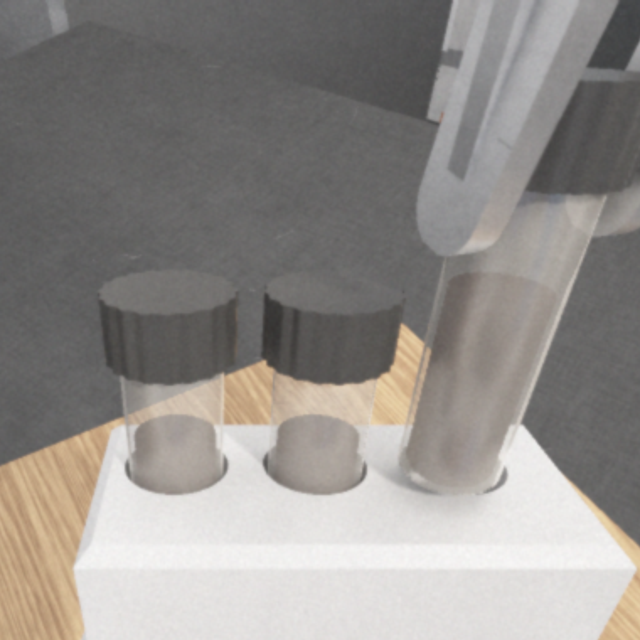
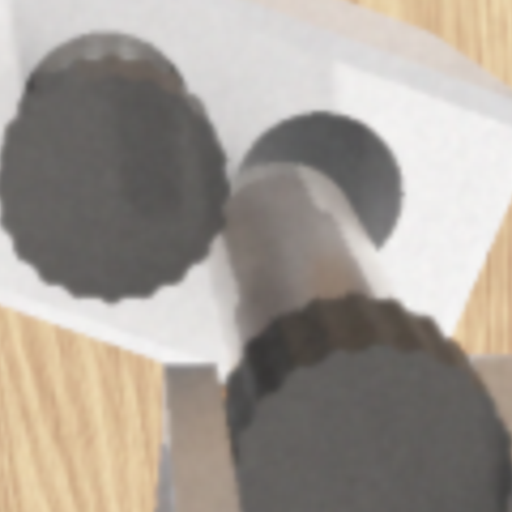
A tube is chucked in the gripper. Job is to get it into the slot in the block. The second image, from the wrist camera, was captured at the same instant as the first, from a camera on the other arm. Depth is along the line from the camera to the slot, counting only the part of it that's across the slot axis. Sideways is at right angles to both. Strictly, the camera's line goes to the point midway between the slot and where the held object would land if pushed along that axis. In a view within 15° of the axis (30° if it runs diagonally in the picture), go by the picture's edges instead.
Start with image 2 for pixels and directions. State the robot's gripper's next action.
Swing the tube's tail end 2.2° nearer to the camera, pivoting on its tip. Shift the tube 5.5 mm to the right and 0.9 mm nearer to the camera. Then guide it straight in.
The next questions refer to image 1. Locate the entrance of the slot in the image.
(452, 464)
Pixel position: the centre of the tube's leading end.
(446, 468)
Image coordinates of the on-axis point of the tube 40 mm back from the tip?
(532, 187)
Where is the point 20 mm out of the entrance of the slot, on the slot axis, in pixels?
(484, 349)
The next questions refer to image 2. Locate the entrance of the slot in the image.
(318, 195)
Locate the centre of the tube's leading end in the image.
(276, 233)
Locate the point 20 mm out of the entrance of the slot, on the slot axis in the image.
(354, 254)
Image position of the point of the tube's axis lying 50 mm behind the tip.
(371, 472)
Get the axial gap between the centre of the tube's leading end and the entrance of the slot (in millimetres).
2.2 mm
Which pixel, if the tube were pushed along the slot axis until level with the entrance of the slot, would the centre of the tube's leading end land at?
(273, 227)
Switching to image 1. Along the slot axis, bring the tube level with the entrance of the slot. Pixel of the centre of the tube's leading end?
(442, 480)
